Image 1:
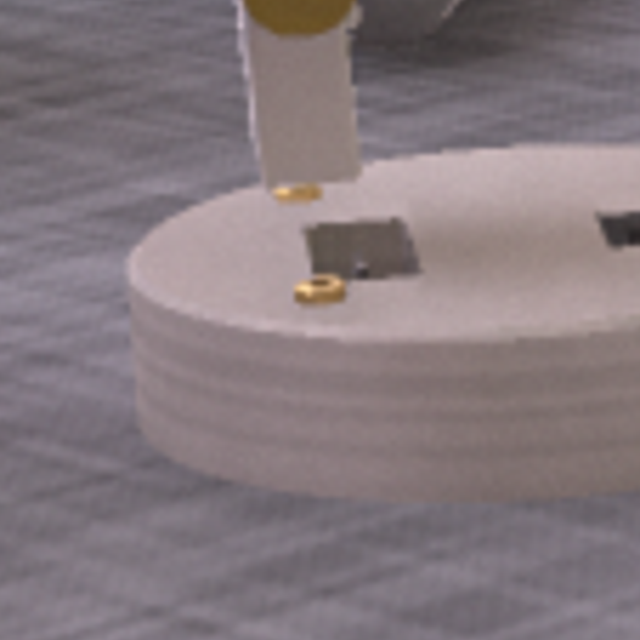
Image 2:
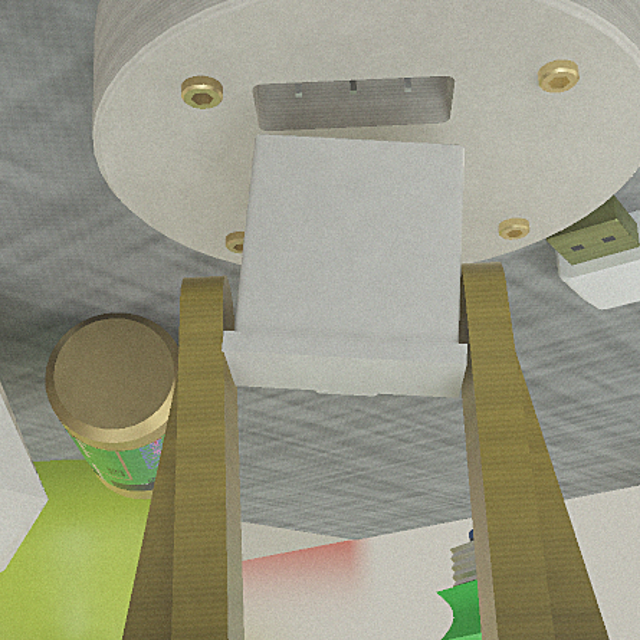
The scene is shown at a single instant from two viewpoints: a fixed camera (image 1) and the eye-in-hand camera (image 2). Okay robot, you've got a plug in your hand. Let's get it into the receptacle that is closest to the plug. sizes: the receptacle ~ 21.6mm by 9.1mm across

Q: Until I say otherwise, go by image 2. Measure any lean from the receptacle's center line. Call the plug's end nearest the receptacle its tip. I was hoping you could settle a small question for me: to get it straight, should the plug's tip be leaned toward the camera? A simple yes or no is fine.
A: Yes
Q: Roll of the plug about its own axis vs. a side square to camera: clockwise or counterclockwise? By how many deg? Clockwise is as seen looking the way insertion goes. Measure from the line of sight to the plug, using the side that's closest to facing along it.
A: Counterclockwise, 3°
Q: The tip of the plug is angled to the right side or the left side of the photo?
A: It is angled to the right side.
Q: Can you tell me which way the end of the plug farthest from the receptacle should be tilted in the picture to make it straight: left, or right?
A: Right
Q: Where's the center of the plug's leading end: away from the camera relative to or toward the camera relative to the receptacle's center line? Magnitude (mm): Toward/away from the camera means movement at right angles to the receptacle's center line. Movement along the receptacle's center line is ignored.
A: Toward, 4.2 mm
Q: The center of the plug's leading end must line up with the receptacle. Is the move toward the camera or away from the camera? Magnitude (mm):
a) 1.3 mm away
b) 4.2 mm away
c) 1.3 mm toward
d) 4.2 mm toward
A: b
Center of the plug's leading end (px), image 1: (304, 145)
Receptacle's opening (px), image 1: (361, 250)
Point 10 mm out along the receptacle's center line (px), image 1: (353, 135)
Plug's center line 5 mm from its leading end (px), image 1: (298, 89)
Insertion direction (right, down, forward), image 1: [0.07, 0.95, 0.29]
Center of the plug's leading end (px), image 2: (360, 161)
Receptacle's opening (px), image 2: (354, 104)
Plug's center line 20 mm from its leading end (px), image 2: (347, 339)
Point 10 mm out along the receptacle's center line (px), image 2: (359, 186)
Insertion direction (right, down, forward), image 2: [-0.06, -0.96, 0.28]
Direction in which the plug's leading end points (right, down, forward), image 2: [0.05, -0.94, 0.33]
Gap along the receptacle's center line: 9.4 mm
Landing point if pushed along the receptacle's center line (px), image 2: (355, 81)
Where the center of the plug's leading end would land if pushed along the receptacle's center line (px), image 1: (312, 253)
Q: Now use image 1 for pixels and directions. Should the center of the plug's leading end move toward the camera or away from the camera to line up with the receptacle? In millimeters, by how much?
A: 0.0 mm
